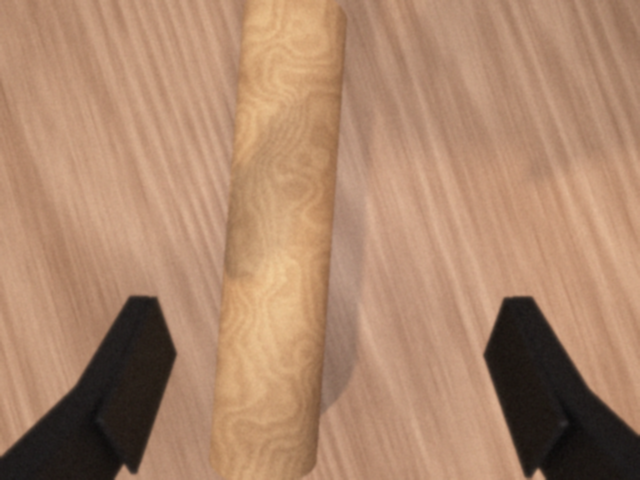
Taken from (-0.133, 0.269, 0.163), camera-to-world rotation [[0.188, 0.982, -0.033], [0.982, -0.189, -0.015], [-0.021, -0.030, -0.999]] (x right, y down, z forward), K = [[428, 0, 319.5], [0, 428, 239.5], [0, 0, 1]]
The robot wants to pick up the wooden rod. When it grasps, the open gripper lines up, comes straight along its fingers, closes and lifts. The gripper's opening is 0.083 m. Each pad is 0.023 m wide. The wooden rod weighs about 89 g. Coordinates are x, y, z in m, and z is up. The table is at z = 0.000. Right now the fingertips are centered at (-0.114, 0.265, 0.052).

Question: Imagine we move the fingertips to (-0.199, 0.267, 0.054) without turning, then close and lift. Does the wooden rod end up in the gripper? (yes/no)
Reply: no

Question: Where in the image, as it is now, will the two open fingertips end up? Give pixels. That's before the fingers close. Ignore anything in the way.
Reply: (116, 6) and (434, 2)

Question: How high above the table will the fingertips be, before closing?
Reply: 0.054 m
